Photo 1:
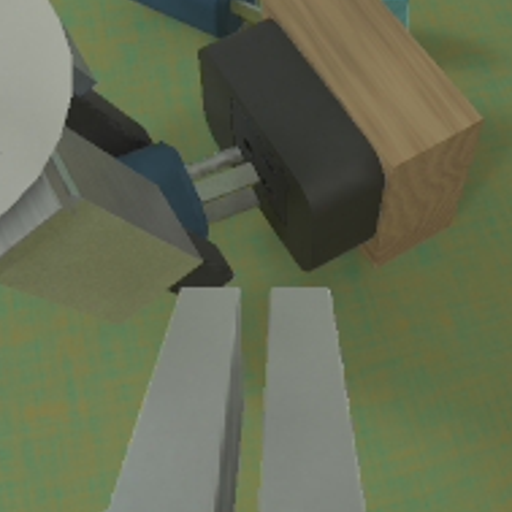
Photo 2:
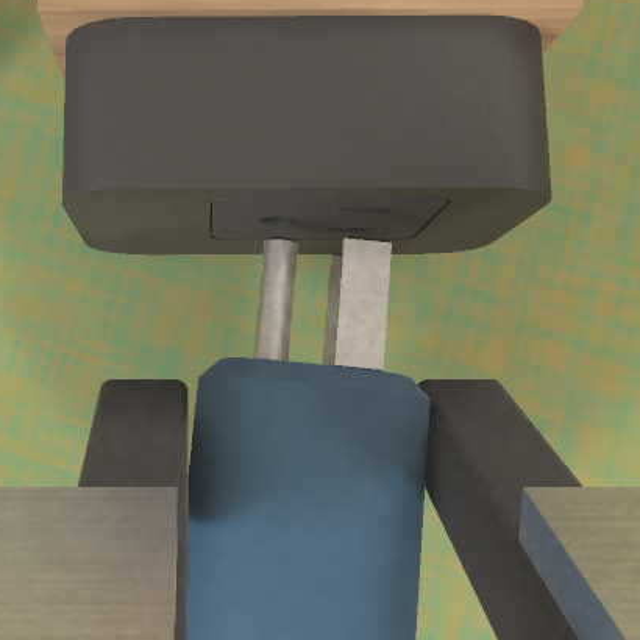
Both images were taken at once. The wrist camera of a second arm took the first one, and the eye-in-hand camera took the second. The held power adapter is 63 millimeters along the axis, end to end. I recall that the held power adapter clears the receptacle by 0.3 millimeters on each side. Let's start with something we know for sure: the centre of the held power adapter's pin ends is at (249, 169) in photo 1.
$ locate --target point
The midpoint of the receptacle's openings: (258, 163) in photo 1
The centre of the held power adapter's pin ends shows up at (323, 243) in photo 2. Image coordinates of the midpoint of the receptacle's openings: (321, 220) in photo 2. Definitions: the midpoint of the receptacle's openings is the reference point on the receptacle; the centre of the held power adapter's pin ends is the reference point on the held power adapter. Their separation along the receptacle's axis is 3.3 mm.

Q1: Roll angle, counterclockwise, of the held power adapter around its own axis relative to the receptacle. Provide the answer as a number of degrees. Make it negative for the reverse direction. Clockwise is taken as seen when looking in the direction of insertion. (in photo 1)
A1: -1

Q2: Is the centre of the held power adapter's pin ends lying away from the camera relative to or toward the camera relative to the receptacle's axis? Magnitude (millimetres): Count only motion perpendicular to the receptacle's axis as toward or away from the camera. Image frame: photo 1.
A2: 0.0 mm

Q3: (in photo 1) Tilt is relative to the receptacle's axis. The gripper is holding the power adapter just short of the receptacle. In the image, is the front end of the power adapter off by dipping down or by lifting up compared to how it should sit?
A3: down

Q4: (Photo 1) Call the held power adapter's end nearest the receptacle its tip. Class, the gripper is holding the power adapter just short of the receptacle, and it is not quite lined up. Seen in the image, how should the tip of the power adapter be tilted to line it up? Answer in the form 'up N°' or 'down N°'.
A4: up 5°

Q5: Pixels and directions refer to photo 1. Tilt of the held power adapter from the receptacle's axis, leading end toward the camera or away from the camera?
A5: Toward

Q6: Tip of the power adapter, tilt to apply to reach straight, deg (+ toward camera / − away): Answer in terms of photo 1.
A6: -3°
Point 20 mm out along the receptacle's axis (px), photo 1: (196, 194)
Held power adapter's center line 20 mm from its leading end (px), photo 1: (182, 194)
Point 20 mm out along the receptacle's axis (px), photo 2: (324, 364)
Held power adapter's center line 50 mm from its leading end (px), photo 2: (293, 617)
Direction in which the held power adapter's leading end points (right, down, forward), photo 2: [0.10, -0.98, 0.19]
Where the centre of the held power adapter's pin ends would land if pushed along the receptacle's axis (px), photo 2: (322, 220)
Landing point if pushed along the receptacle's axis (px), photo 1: (259, 163)
